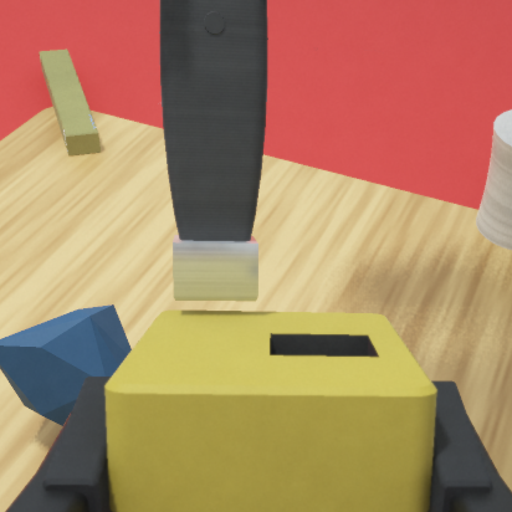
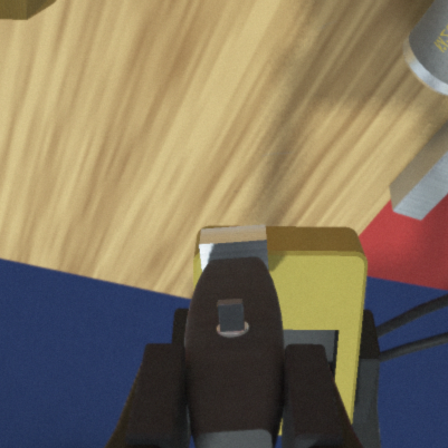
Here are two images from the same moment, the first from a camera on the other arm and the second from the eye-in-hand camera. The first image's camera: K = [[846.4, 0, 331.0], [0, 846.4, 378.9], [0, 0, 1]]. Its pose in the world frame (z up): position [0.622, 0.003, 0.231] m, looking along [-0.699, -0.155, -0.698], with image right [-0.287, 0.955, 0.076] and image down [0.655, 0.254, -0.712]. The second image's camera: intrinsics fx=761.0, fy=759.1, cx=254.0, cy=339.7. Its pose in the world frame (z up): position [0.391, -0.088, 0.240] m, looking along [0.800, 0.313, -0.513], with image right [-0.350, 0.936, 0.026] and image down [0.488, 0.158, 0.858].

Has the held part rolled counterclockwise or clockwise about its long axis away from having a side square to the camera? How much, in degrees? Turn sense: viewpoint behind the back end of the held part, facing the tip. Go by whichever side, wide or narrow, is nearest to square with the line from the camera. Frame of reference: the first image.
counterclockwise, 1.0°
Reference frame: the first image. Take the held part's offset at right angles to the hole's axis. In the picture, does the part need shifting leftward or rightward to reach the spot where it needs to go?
It needs shifting rightward.
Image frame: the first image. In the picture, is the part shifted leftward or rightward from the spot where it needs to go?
It's shifted leftward.
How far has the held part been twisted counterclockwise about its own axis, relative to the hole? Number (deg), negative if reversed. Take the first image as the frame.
5.0
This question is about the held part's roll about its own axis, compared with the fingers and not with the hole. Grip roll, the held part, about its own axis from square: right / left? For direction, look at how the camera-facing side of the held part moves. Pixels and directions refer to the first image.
right
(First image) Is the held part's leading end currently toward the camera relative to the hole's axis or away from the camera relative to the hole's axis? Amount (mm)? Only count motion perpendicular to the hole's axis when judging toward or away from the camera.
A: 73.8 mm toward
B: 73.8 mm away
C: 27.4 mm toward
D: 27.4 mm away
D
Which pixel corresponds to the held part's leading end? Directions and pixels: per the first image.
[215, 294]
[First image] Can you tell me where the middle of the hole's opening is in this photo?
[321, 344]
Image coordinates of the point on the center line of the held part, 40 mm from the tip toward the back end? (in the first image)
[214, 46]
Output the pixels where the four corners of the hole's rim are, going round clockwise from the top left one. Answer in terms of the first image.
[270, 333], [368, 334], [379, 357], [269, 355]
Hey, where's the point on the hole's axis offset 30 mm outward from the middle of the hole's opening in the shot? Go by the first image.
[327, 125]
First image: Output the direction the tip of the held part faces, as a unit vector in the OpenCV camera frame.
[-0.03, 0.97, 0.25]
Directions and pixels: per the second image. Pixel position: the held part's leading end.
[235, 255]
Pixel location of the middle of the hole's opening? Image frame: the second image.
[306, 356]
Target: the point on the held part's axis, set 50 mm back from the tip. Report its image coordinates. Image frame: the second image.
[235, 375]
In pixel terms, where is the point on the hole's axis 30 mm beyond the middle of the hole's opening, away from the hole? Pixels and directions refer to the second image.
[317, 430]
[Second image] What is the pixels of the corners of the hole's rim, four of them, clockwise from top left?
[276, 329], [339, 329], [334, 383], [274, 382]
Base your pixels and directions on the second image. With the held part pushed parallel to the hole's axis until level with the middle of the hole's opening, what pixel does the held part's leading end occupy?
[235, 250]
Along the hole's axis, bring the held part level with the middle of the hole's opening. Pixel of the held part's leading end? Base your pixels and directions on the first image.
[215, 309]
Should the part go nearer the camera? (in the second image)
No
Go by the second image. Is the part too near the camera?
Yes
